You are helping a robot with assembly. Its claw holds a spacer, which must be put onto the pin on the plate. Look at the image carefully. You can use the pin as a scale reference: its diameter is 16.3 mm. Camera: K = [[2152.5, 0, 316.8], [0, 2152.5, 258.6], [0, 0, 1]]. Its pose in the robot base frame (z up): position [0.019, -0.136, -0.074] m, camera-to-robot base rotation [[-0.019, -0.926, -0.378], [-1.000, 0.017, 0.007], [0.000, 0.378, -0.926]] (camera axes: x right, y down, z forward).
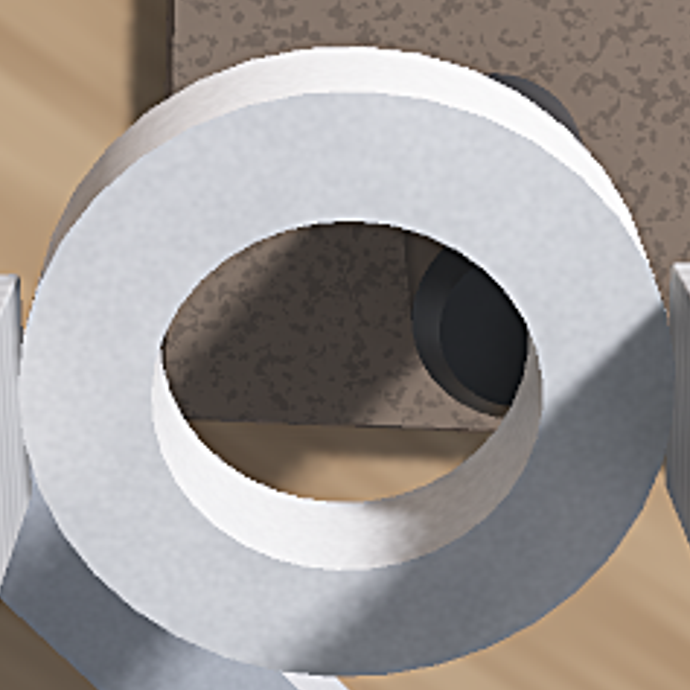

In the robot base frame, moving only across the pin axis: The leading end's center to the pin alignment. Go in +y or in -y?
-y
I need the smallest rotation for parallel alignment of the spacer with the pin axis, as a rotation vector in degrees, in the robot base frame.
[0, 1, 0]
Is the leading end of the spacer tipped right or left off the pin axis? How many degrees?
0 deg
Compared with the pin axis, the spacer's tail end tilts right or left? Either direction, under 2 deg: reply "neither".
neither
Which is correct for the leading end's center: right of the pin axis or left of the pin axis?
Left
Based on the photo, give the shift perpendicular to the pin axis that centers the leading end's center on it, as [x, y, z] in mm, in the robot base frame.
[0.4, -13.0, 0.0]
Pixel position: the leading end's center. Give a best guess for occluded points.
[344, 341]
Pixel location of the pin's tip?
[526, 329]
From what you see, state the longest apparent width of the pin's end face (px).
174
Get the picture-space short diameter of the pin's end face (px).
157
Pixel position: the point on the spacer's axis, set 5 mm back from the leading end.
[346, 372]
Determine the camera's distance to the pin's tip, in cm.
15.5 cm
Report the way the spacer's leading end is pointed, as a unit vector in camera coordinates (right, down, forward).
[-0.01, -0.40, 0.92]
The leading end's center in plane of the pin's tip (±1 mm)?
Yes
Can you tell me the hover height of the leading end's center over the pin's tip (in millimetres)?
0.7
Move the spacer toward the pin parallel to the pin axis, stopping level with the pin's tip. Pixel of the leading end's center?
[344, 337]
